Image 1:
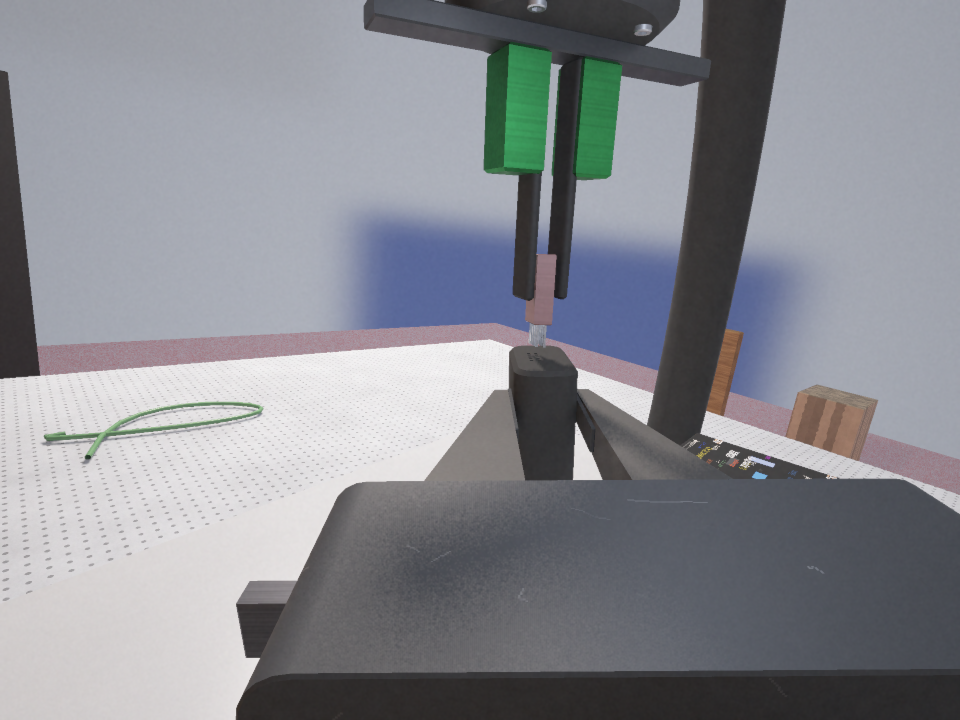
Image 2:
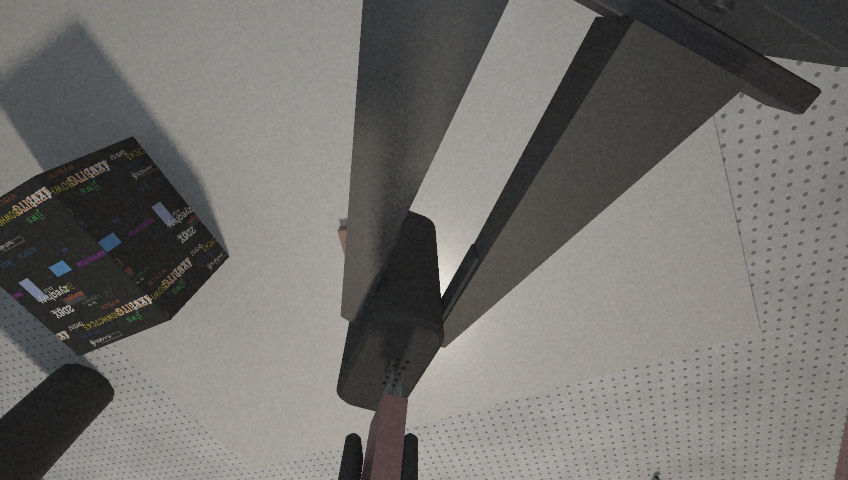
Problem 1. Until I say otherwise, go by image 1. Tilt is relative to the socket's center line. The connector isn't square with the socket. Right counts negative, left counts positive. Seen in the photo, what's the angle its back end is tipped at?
-2.1°
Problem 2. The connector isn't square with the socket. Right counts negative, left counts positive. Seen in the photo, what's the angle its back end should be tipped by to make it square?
2.1°
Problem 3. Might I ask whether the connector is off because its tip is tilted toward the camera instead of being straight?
Yes
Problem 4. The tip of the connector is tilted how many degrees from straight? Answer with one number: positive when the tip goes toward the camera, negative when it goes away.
+4.7°
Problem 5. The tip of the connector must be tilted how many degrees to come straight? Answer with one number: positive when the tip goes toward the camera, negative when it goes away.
-4.7°
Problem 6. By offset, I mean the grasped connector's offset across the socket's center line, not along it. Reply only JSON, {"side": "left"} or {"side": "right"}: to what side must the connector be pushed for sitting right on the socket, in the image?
{"side": "left"}
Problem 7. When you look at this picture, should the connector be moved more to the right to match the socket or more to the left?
left
